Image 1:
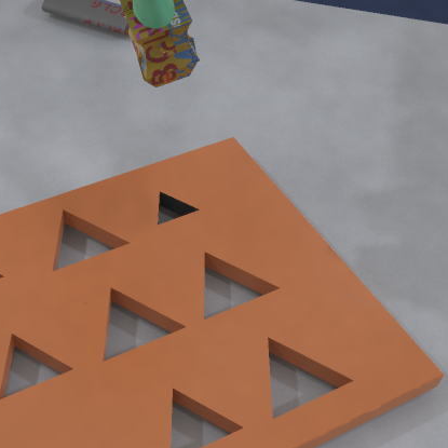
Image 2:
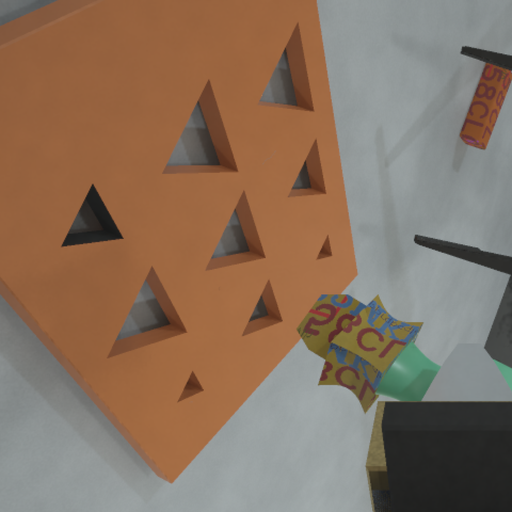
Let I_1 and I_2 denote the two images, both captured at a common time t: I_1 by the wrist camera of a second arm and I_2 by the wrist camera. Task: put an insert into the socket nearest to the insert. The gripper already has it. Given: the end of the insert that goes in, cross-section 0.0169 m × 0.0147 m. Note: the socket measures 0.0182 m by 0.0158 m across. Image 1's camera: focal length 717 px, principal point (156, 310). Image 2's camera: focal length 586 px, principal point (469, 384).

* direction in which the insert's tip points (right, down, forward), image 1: [0.20, 0.49, 0.85]
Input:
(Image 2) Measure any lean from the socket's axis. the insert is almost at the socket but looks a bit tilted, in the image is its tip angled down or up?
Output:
its tip is angled up.
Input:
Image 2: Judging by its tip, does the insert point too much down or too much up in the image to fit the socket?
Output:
up
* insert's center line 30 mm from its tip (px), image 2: (412, 378)
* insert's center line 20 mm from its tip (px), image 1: (156, 20)
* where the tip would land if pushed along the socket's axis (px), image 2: (118, 232)
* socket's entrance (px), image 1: (172, 208)
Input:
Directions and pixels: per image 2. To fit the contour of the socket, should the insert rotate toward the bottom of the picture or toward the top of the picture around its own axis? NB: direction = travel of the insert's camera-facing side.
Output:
down
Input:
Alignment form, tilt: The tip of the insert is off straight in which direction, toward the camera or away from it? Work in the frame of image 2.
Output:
The tip is off straight by 13° toward the camera.
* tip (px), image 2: (310, 315)
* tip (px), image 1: (170, 75)
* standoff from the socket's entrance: 64 mm
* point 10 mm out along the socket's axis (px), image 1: (173, 189)
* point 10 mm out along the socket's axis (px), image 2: (122, 235)
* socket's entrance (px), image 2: (93, 223)
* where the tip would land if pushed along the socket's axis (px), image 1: (163, 221)
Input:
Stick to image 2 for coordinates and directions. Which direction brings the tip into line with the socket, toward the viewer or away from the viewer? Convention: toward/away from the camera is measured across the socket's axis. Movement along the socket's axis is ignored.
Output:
toward
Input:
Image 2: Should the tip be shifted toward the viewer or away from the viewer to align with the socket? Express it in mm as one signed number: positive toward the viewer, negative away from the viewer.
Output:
8
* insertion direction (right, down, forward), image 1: [-0.02, 0.60, 0.80]
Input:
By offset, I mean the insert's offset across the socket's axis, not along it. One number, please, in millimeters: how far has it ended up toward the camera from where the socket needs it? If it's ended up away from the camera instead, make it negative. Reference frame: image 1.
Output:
+7 mm
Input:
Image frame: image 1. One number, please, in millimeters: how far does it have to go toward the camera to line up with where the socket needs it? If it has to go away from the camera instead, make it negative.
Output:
-7 mm
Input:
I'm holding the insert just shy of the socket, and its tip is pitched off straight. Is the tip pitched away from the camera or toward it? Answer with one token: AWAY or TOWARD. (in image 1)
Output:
AWAY
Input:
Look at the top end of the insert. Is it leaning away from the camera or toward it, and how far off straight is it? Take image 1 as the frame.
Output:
Toward the camera, 8 degrees
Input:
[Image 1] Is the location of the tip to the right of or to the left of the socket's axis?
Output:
left
